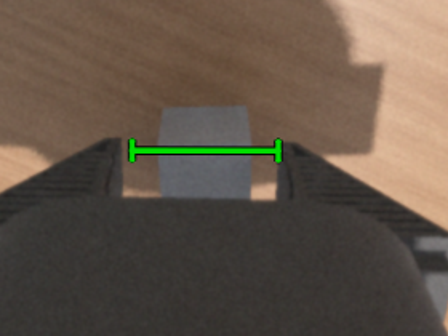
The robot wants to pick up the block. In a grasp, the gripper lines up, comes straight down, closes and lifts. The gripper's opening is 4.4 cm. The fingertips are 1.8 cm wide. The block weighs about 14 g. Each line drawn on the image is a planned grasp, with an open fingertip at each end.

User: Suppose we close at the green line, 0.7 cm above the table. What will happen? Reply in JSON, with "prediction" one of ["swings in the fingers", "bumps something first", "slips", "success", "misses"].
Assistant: {"prediction": "success"}
